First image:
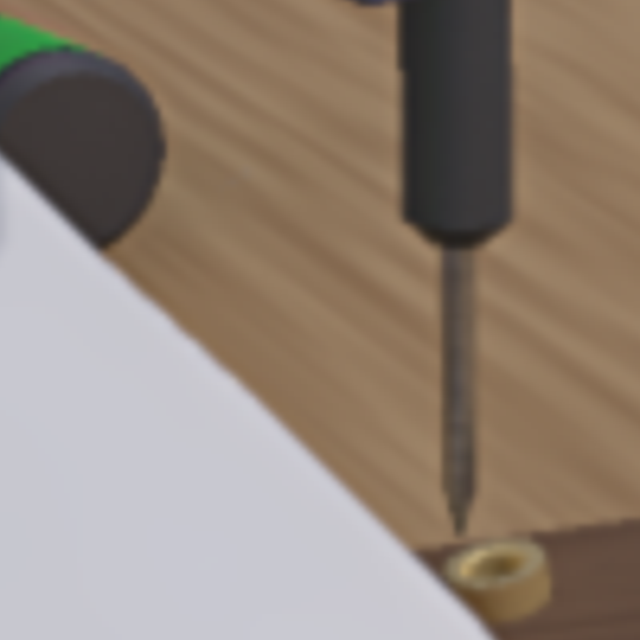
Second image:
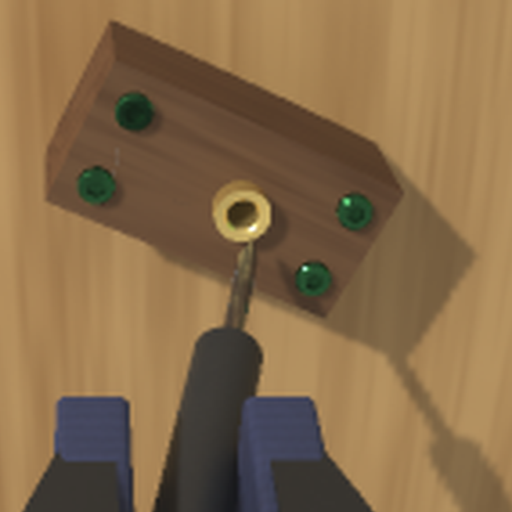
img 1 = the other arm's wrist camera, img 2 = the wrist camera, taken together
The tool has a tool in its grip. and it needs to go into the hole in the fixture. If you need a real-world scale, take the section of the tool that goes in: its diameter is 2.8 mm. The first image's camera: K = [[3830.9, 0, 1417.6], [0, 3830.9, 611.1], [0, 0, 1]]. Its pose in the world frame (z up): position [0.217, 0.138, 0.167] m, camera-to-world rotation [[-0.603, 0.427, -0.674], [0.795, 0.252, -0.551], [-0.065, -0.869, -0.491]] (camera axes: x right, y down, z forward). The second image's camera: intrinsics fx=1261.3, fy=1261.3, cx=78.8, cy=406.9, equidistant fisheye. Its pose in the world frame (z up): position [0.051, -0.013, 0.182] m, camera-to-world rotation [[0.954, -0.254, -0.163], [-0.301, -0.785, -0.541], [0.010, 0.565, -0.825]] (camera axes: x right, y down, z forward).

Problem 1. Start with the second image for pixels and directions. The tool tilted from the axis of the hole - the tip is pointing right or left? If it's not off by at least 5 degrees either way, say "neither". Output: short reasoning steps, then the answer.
Tip at (251, 243)
50 mm back along its center line: (200, 483)
If it were straight, that would be at (308, 454)
The difference has a component of 113.2 px left
At about 9.15 px/mm, that's 113.2 / 9.15 = 12.4 mm
Its tail end leans asin(12.4 / 50) = 14° that way, so its tip points right
Answer: Right

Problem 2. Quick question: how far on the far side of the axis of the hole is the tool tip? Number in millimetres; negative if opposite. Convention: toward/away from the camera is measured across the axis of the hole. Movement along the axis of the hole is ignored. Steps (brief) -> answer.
The second image: tip at (251, 243), hole at (243, 216)
The first image: tip at (459, 537), hole at (494, 563)
Let g be the gap along the axis, d the offset away from the second image's camera, and s the offset to the right in the second image
s ≈ 0.1 mm
In the second image it looks 4.0 mm out along the axis: 0.45 g + 0.89 d = 4.0
In the first image it looks 2.6 mm out along the axis: 0.89 g + 0.37 d - 0.26 s = 2.6
Solving: g = 1.4 mm, d = 3.8 mm
Answer: 3.8
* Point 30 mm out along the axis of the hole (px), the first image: (423, 223)
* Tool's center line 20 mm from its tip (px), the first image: (458, 297)
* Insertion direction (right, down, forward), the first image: [0.07, 0.87, 0.49]
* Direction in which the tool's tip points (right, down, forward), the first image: [-0.07, 0.95, 0.30]
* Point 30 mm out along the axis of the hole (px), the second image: (273, 325)
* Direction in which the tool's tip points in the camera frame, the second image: [0.22, -0.63, 0.75]
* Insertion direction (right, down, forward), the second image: [-0.01, -0.57, 0.82]
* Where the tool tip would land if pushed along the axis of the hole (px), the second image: (250, 238)
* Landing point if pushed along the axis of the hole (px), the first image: (463, 552)

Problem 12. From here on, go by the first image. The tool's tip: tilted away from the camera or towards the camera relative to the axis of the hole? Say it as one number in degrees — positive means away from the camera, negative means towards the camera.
-10

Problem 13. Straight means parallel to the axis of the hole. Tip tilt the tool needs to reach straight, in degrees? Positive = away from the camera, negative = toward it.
+10°

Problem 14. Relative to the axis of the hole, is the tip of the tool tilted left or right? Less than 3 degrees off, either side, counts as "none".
Left

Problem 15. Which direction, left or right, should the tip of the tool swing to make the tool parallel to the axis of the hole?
Right
